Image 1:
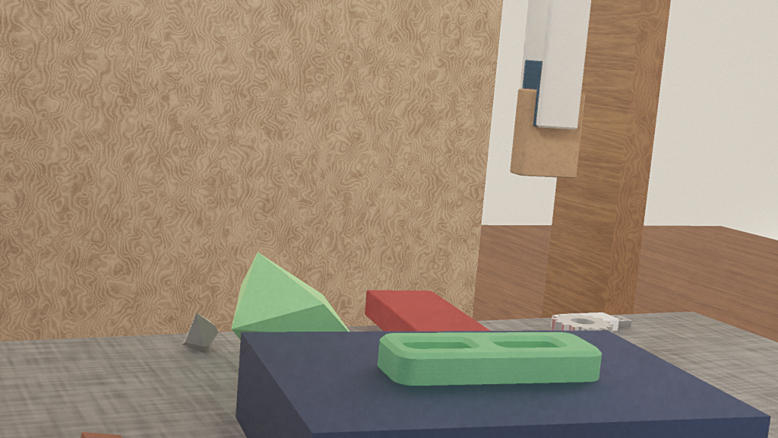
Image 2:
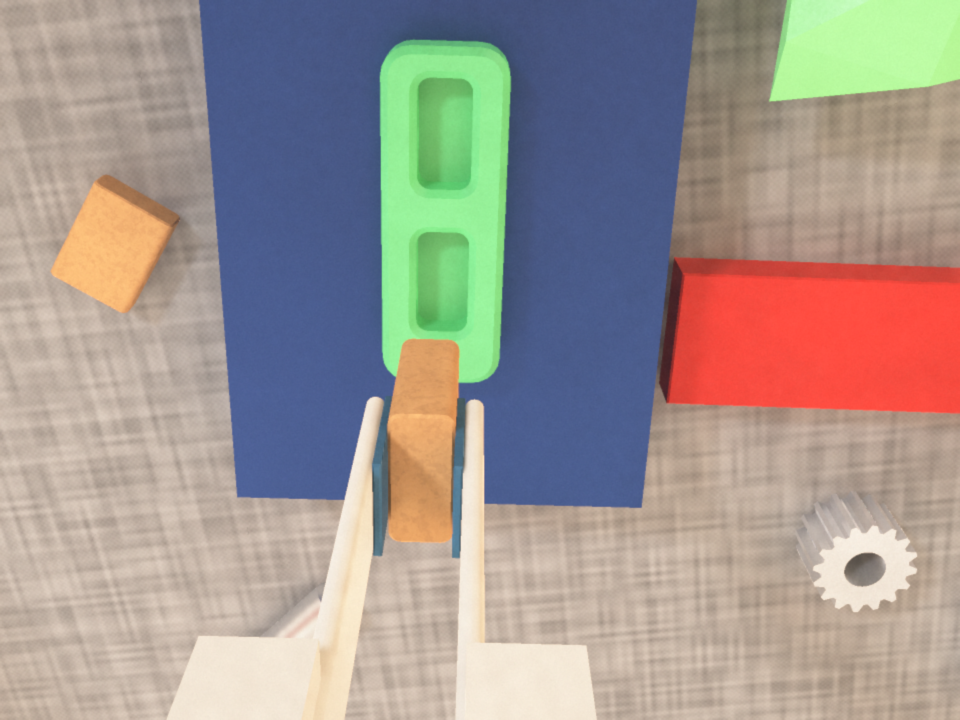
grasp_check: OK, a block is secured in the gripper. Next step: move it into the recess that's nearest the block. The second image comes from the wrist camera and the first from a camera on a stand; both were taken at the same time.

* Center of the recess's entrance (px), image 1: (527, 341)
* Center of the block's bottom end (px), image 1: (542, 175)
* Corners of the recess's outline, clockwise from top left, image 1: (489, 337), (550, 336), (565, 346), (503, 346)
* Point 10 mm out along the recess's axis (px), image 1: (529, 317)
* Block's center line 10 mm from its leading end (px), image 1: (545, 150)
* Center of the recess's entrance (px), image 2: (441, 285)
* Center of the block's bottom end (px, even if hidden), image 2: (430, 396)
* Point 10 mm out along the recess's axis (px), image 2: (440, 298)
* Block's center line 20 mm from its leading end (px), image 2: (424, 444)
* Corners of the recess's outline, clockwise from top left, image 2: (416, 233), (469, 235), (466, 334), (415, 333)
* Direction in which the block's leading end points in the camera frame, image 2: [0.00, -0.41, 0.91]
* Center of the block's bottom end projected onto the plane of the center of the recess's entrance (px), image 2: (441, 282)
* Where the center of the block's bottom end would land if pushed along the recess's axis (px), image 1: (525, 341)

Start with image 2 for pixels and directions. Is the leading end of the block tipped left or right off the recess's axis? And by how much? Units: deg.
0 degrees

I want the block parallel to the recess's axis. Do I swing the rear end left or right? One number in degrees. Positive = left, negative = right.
0

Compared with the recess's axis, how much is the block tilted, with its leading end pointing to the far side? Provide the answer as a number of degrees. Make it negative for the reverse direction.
0

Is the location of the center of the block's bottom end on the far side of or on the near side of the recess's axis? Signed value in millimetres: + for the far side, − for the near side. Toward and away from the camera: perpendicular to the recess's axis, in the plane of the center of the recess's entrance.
-0.9
